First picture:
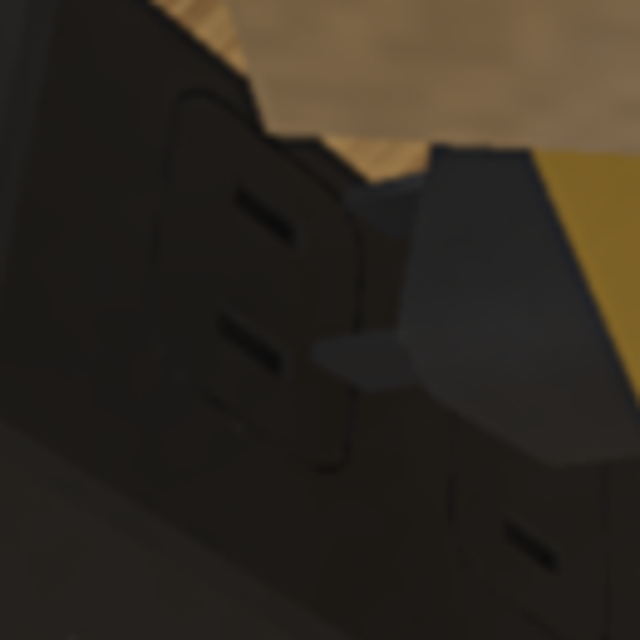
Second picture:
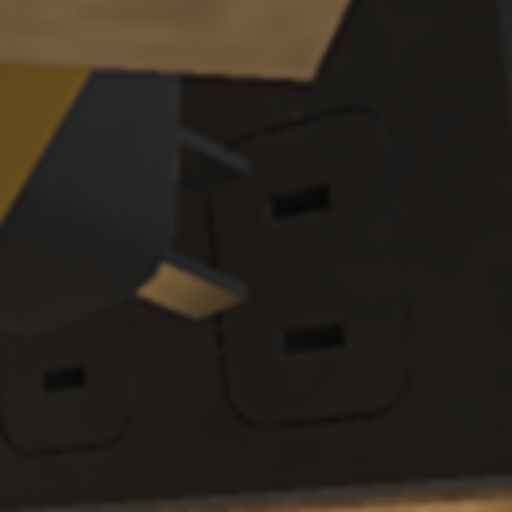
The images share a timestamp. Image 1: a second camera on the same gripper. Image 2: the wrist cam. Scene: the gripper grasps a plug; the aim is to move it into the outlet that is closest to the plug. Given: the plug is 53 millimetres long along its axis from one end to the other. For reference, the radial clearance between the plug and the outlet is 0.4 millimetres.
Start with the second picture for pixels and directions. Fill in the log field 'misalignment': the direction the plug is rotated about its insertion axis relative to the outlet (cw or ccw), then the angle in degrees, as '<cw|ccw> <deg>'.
ccw 7.3
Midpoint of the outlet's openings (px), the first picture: (263, 277)
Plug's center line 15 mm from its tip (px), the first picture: (506, 259)
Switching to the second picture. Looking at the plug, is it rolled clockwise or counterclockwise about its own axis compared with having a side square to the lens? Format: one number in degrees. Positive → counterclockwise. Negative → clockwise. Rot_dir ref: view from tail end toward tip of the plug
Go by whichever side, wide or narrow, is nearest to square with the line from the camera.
34.7
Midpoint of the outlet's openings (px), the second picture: (303, 270)
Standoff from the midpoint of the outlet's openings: 7 mm
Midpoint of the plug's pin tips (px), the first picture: (352, 290)
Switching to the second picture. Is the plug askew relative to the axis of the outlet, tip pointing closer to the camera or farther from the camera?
Closer
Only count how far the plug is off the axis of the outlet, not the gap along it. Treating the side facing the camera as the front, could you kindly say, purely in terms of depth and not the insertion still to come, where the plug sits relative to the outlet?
Behind it
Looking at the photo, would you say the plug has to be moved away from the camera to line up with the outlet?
No
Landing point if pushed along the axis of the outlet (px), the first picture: (284, 323)
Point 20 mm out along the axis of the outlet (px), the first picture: (467, 174)
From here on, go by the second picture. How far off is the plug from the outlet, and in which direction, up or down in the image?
2 mm up
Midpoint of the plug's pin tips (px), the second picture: (225, 240)
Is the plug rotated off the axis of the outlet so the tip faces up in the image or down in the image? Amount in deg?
Down, 14.6 degrees
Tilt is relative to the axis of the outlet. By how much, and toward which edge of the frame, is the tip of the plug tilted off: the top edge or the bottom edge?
14.6° toward the bottom edge
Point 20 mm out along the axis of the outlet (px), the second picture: (141, 253)
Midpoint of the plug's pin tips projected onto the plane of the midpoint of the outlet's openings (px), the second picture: (277, 246)
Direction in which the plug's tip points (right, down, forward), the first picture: [-0.79, 0.14, 0.60]
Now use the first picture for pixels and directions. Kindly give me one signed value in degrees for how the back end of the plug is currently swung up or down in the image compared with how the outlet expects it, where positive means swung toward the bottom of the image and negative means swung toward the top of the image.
+11.0°
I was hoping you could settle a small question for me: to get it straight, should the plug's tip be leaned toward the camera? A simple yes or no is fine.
Yes
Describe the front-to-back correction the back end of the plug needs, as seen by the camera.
Leaning away from the camera
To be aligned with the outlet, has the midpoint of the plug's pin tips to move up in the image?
Yes
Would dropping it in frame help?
No
